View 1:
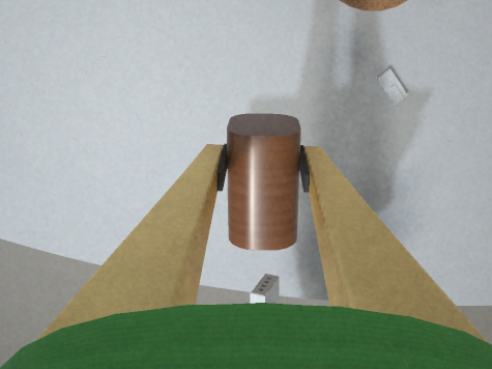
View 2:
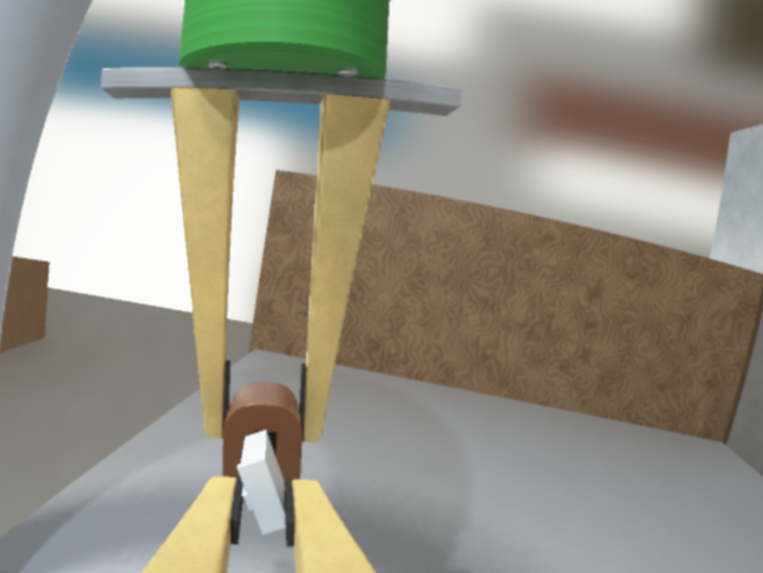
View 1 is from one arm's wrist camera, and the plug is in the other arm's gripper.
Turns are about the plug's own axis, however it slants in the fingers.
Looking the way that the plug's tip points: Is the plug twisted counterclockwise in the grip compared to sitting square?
Yes
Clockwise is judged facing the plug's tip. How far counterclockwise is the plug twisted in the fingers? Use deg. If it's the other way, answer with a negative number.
-21
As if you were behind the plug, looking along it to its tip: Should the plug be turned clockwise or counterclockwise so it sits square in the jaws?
Clockwise
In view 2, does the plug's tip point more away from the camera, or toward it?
Away
